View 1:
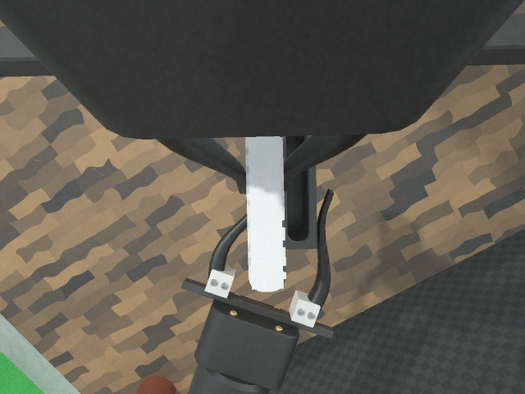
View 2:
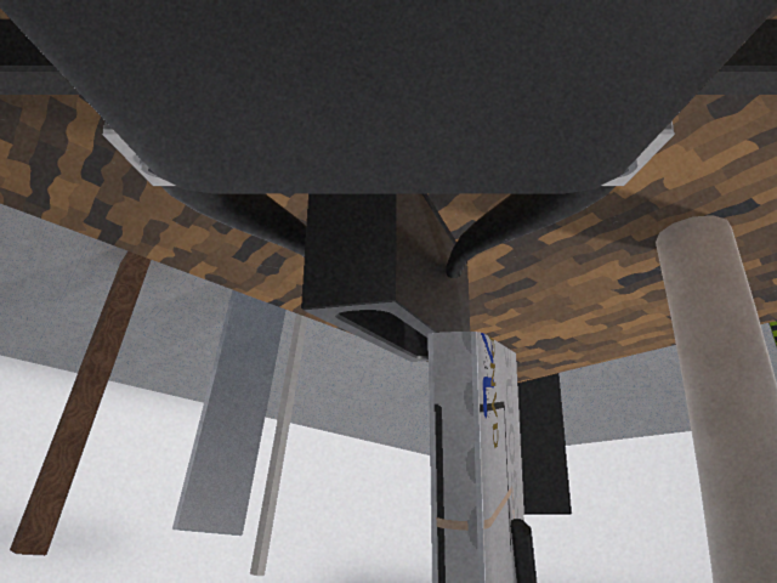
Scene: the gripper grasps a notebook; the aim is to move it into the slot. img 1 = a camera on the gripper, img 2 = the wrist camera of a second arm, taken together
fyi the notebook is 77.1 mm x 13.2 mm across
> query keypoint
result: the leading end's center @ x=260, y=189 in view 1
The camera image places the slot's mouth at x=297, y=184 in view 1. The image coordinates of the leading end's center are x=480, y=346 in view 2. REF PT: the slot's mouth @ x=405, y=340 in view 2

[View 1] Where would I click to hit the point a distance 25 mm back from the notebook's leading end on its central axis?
x=261, y=188
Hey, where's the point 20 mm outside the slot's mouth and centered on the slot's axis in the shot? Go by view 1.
x=301, y=185
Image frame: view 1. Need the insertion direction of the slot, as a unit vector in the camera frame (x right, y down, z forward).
[0.00, -0.09, 1.00]
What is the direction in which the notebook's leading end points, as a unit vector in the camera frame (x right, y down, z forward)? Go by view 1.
[-0.02, 0.00, 1.00]
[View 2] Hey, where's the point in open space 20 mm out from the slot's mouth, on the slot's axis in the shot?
x=405, y=403
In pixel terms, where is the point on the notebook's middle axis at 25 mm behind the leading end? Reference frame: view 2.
x=483, y=432
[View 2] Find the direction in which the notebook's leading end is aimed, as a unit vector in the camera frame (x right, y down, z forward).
[0.00, -0.98, 0.20]
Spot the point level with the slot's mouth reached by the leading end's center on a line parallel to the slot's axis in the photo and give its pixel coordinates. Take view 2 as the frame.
x=480, y=333
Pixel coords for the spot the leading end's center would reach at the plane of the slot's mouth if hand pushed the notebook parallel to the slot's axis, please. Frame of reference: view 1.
x=260, y=189
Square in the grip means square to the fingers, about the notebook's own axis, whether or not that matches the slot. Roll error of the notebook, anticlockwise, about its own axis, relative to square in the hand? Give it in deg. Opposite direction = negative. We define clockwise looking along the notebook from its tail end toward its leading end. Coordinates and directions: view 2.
0
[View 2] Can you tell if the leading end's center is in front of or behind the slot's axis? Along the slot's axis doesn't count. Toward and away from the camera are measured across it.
In front
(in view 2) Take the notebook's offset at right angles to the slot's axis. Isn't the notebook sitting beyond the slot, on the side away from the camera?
No
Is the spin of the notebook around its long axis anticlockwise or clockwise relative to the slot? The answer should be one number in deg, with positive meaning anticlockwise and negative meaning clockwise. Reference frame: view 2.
0
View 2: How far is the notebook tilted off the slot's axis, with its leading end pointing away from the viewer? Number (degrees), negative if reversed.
-6
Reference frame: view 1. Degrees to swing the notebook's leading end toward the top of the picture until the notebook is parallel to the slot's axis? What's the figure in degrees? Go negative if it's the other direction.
5
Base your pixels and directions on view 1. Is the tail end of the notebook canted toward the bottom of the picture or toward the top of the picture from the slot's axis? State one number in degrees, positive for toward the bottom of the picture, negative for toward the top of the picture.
-5
